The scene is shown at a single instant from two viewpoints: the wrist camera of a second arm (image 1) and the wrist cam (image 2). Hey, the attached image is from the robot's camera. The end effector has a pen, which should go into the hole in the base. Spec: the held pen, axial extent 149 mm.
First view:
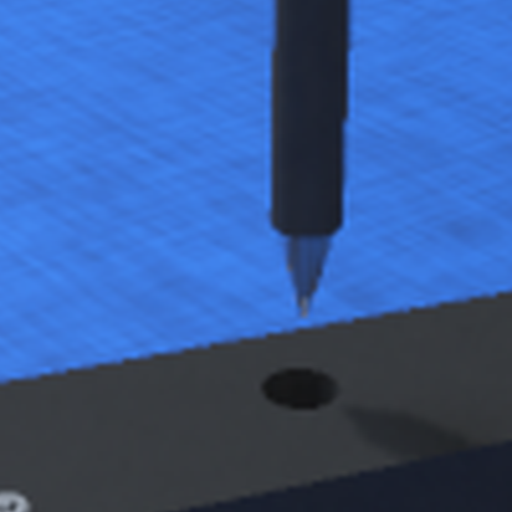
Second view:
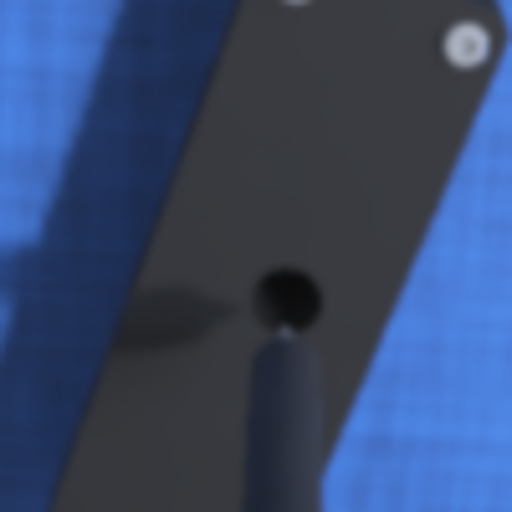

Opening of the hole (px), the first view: [300, 388]
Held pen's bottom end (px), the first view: [304, 315]
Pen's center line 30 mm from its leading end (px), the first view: [309, 96]
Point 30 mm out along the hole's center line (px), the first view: [307, 179]
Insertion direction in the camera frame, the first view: [-0.05, 0.86, 0.51]
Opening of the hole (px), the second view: [286, 301]
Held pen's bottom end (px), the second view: [285, 331]
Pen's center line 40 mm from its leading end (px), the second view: [283, 458]
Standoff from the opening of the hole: 10.8 mm
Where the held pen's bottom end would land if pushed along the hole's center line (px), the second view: [287, 303]
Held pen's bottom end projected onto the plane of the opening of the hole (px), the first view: [301, 387]
